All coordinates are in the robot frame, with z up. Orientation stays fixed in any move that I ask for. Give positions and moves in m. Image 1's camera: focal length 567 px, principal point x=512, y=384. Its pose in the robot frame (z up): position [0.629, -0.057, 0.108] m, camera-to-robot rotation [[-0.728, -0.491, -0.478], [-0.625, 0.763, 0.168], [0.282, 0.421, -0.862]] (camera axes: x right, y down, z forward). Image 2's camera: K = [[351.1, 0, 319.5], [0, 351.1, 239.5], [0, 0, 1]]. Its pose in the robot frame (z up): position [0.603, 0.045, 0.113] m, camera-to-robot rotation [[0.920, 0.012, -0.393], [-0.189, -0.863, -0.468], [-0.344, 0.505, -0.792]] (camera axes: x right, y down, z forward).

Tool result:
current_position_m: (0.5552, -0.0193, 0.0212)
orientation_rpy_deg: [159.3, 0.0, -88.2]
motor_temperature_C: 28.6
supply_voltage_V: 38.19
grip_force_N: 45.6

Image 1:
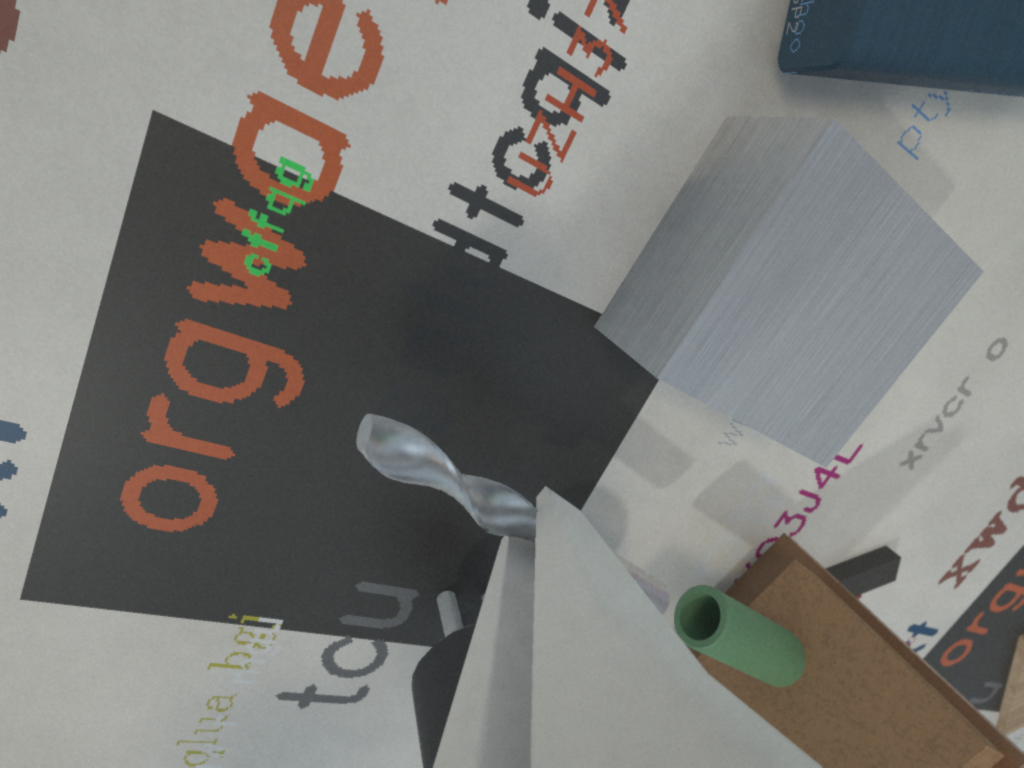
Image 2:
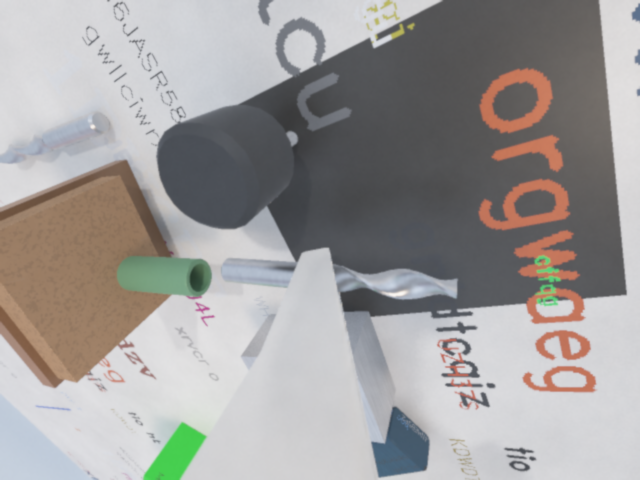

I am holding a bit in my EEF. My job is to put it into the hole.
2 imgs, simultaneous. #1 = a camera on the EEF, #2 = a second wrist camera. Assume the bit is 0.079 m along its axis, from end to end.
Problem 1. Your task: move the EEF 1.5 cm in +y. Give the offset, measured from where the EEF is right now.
(0.0000, 0.0150, 0.0000)

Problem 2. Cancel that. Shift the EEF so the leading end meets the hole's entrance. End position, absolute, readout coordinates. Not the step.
(0.5430, -0.0221, 0.0235)
